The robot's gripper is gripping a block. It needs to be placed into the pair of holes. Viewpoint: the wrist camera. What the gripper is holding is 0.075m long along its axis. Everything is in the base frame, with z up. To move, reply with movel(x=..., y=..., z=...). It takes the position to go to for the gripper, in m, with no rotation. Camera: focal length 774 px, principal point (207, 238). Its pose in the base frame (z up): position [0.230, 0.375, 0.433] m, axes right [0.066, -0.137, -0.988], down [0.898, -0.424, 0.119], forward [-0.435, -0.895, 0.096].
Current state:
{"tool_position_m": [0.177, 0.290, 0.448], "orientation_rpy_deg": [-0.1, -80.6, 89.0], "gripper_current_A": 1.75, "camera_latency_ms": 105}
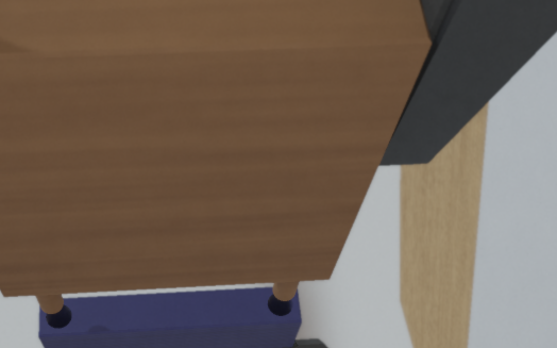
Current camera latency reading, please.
105 ms
